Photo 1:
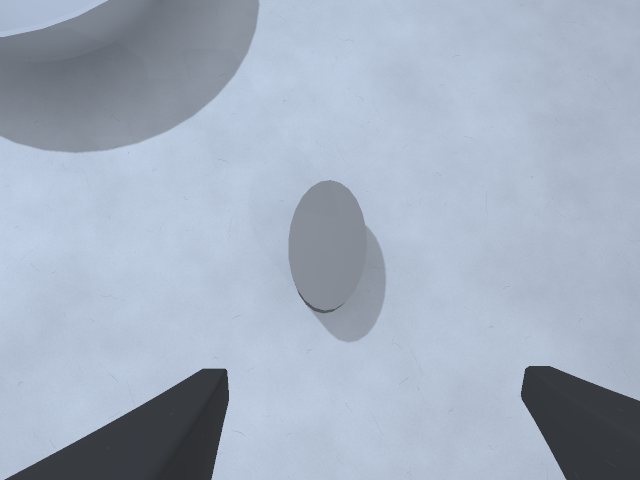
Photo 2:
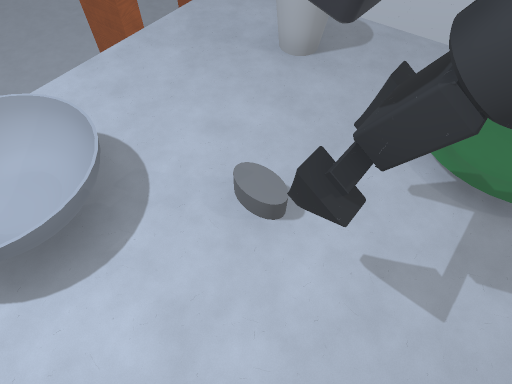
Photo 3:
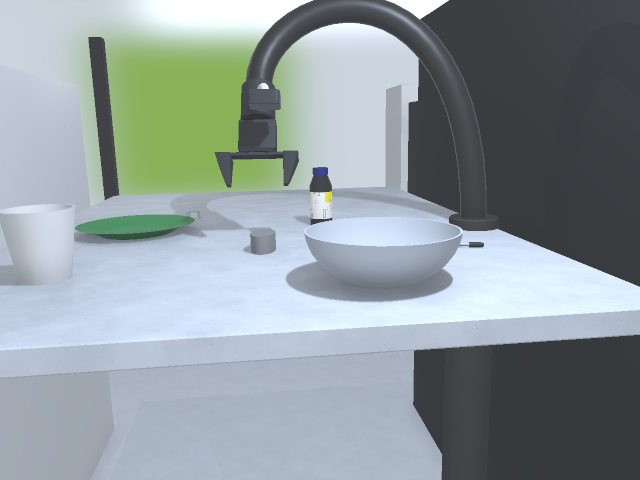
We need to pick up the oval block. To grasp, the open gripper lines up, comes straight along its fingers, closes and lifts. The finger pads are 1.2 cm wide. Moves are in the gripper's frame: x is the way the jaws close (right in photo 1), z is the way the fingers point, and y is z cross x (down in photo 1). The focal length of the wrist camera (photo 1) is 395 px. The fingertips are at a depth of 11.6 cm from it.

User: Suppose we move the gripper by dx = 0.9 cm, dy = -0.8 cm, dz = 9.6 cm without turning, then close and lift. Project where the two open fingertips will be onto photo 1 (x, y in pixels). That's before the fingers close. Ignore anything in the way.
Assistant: (281, 252) and (448, 252)

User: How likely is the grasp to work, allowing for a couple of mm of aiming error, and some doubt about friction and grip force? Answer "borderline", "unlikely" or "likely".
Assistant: likely

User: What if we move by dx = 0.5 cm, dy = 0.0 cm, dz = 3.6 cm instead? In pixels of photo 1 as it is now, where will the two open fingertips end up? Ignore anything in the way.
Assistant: (261, 323) and (488, 322)

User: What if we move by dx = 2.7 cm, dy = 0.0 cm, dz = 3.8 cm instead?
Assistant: (319, 320) and (541, 319)

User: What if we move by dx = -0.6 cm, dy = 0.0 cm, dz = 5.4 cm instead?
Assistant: (239, 303) and (444, 302)

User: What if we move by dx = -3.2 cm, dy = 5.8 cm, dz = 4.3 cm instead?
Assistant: (183, 435) and (382, 433)

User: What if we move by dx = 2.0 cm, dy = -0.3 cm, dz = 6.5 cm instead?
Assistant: (302, 286) and (494, 285)

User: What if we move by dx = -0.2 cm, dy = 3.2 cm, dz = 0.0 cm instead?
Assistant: (226, 469) and (500, 466)

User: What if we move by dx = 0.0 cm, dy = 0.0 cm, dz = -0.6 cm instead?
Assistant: (223, 397) and (533, 395)

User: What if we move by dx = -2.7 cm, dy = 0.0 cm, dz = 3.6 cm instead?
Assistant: (175, 323) and (403, 322)
